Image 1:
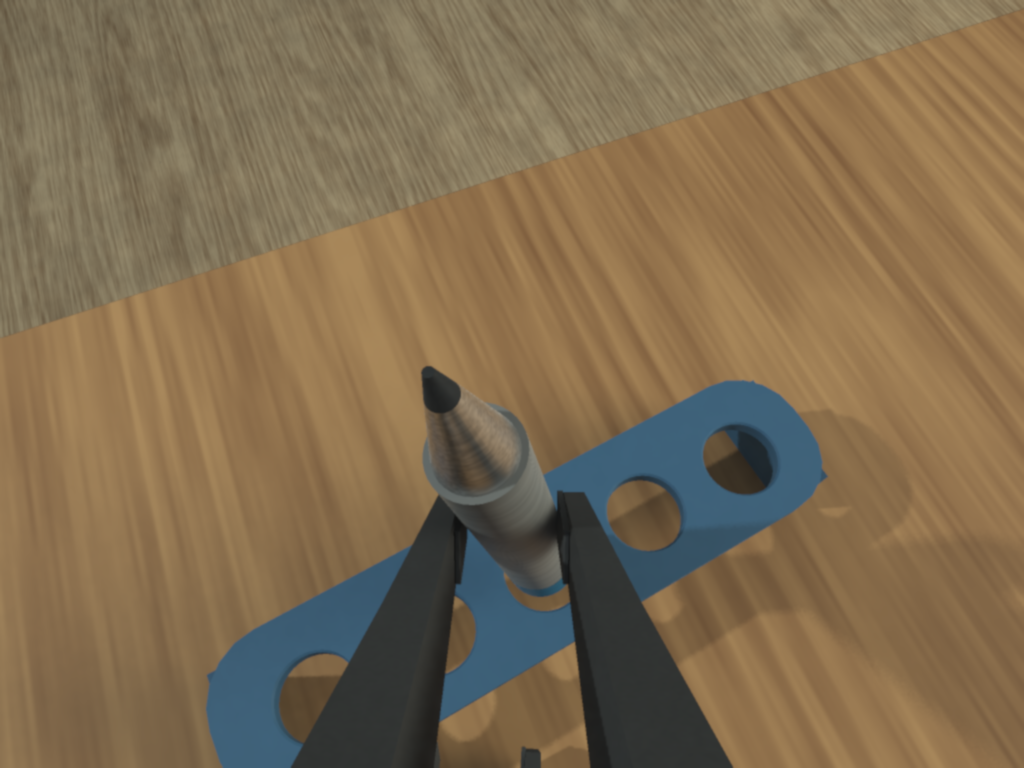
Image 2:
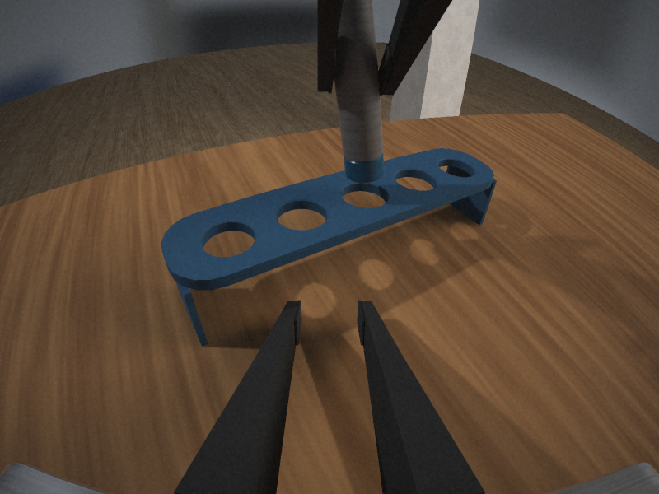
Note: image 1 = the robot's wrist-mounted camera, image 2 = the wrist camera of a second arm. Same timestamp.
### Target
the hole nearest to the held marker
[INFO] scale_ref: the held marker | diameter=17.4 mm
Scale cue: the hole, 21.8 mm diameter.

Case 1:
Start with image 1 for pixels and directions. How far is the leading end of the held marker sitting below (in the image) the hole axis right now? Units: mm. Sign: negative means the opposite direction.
0.6
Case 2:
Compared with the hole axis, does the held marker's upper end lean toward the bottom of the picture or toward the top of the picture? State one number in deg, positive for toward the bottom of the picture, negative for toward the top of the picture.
0
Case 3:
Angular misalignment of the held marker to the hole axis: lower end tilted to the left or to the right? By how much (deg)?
9 deg right
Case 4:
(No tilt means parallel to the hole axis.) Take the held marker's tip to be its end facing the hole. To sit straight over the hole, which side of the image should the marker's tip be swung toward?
Left
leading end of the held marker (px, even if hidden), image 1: (541, 563)
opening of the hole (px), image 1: (543, 569)
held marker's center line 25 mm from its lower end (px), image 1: (527, 539)
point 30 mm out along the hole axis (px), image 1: (548, 543)
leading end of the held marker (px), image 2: (364, 174)
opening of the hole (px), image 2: (364, 194)
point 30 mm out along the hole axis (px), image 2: (371, 134)
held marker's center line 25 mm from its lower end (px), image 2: (360, 122)
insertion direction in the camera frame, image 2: [-0.05, 0.76, 0.65]
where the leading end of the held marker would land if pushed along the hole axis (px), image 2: (362, 194)
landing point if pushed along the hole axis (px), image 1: (539, 571)
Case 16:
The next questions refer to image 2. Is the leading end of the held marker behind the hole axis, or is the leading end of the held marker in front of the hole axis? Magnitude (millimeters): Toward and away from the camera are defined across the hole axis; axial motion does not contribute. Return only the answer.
0.8 mm in front
